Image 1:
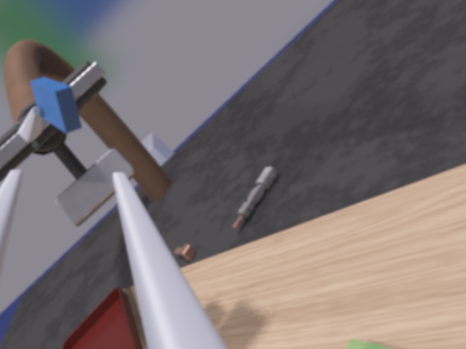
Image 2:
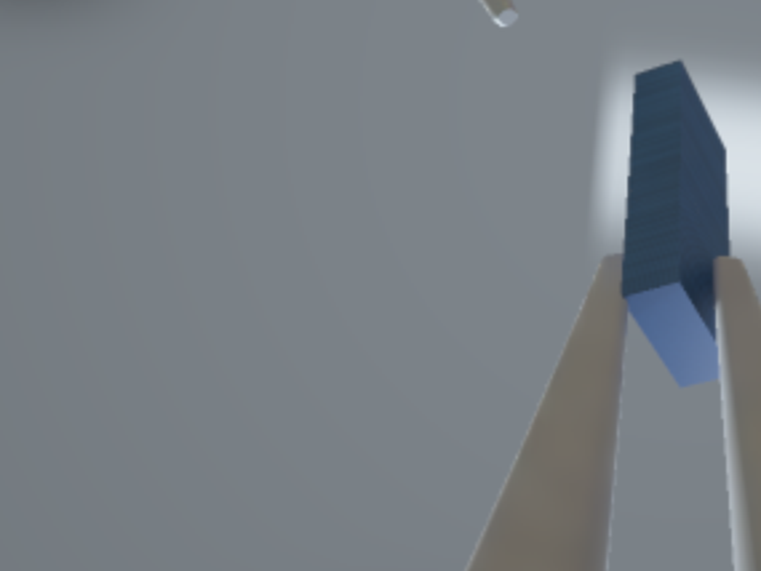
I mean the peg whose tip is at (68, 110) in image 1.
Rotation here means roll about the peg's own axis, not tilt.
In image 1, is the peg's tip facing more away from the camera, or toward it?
toward
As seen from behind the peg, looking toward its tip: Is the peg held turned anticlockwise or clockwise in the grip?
anticlockwise
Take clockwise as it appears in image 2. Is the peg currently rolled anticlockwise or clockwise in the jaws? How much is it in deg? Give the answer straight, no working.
anticlockwise, 24°
